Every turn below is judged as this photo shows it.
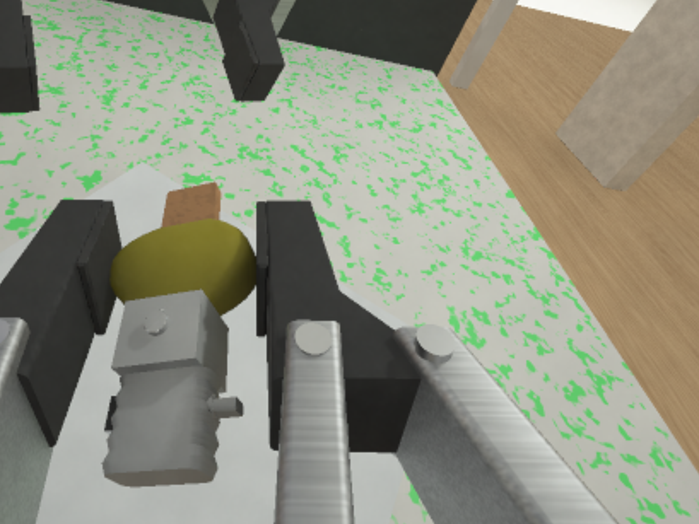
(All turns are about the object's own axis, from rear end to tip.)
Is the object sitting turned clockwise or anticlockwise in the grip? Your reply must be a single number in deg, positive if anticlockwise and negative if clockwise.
16.9
